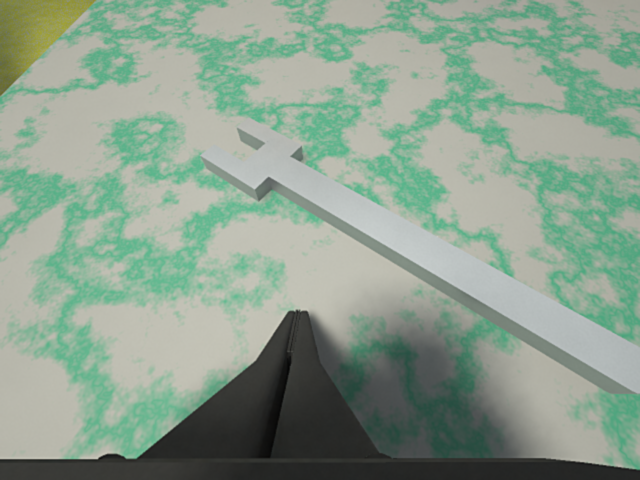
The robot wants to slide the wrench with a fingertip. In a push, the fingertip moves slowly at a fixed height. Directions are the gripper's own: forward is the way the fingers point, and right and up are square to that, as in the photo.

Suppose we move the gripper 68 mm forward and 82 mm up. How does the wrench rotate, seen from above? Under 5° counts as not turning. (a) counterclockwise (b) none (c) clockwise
c

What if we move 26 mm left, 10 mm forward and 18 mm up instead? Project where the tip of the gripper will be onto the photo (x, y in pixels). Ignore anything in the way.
(240, 276)

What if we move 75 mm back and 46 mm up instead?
(246, 272)
